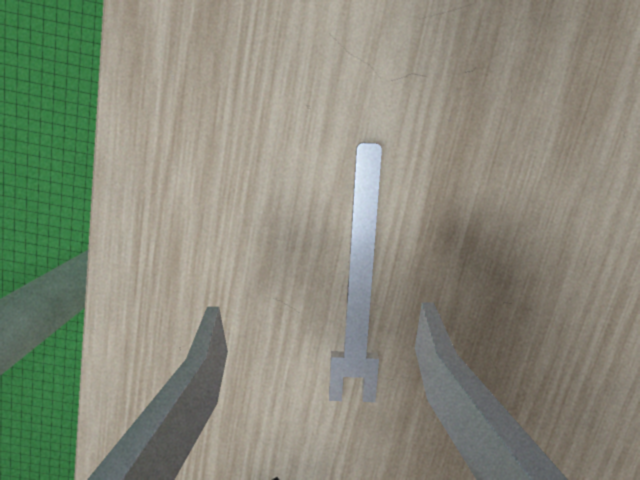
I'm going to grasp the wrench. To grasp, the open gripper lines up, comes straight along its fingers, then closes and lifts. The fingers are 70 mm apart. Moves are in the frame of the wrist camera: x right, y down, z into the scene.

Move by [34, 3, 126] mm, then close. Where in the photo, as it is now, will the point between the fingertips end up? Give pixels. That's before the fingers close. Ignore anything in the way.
[373, 293]

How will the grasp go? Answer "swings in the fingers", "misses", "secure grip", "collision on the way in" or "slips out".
secure grip

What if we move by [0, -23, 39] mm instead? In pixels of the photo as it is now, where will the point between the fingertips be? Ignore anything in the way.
[320, 259]

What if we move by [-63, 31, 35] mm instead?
[177, 383]

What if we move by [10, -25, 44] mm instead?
[342, 255]

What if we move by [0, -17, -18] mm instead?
[321, 286]
